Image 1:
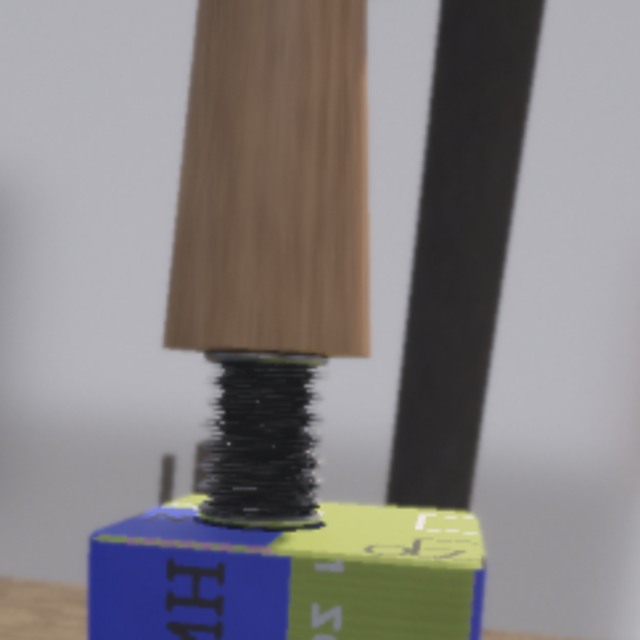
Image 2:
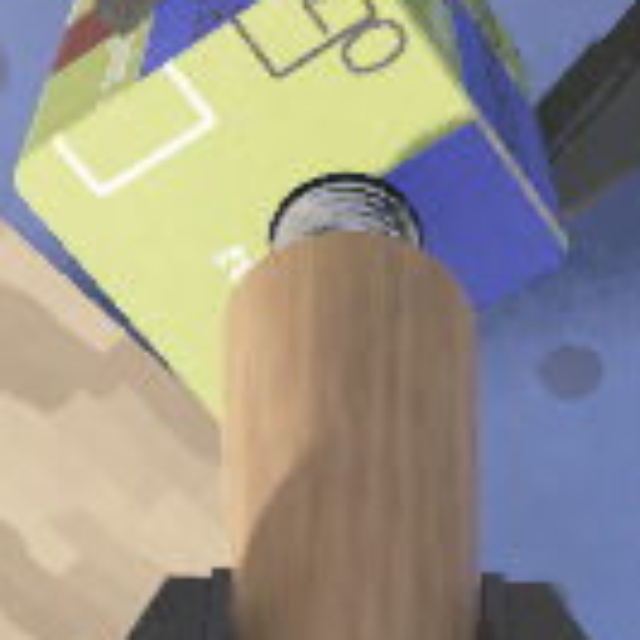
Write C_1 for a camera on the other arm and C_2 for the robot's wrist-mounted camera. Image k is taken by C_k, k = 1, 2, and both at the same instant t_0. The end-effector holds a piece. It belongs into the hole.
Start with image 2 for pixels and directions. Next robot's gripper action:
It's lined up and straight, so guide it straight in.
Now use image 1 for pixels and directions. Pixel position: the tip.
(259, 519)
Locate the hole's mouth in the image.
(259, 521)
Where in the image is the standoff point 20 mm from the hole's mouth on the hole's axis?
(267, 358)
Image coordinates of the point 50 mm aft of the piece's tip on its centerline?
(278, 93)
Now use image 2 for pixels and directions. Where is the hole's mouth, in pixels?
(345, 241)
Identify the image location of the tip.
(345, 243)
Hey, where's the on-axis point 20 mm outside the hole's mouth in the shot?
(347, 340)
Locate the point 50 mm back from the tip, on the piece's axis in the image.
(352, 535)
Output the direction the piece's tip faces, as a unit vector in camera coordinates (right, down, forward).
[0.00, -0.52, 0.85]
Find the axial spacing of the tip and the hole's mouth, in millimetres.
0.2 mm
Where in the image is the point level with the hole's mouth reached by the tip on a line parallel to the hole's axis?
(345, 242)
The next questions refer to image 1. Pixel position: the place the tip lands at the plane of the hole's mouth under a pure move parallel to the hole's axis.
(259, 521)
